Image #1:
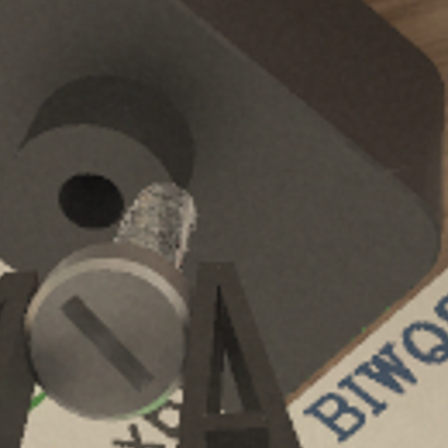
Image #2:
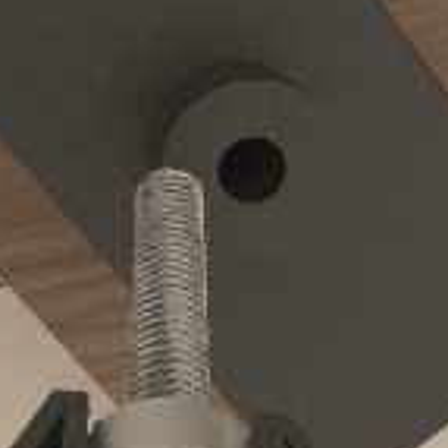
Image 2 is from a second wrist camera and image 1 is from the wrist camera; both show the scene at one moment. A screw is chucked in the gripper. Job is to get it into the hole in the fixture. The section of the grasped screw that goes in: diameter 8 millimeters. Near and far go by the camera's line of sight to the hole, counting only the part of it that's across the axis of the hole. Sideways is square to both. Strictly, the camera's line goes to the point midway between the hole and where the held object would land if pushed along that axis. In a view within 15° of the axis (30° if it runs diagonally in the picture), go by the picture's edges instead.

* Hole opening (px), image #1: [91, 201]
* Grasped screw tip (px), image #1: [164, 213]
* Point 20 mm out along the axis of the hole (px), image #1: [53, 292]
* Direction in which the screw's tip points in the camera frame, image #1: [-0.04, -0.18, 0.98]
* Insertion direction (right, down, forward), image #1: [0.05, -0.48, 0.88]
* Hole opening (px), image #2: [252, 170]
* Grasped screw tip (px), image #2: [169, 195]
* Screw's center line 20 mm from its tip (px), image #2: [168, 303]
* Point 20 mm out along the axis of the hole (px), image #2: [288, 220]
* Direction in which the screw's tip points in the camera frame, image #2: [0.04, -0.56, 0.83]
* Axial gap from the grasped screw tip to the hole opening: 7 mm
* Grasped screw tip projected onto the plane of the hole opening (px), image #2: [162, 180]
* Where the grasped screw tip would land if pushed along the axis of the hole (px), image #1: [173, 186]
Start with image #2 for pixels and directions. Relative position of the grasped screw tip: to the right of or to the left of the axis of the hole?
Left
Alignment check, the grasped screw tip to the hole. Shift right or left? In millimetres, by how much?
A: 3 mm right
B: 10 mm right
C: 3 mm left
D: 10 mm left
B
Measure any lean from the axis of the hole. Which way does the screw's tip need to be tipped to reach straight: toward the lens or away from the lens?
Away from the lens, by 11.3°.
